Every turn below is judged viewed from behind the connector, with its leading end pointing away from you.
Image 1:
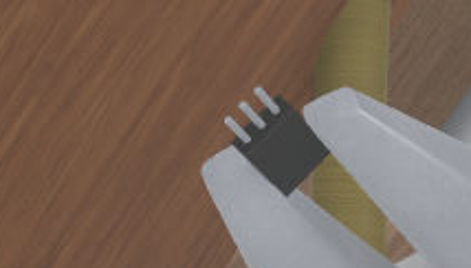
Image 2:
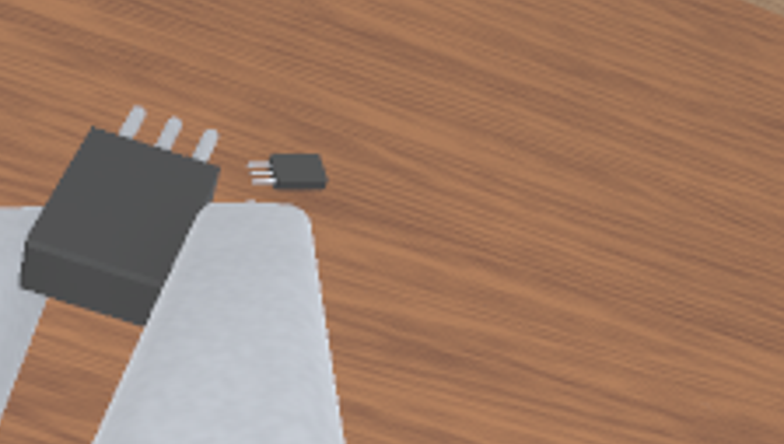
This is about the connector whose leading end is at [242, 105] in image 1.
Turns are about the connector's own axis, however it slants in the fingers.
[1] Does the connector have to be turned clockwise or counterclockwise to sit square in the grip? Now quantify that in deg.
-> counterclockwise, 21°
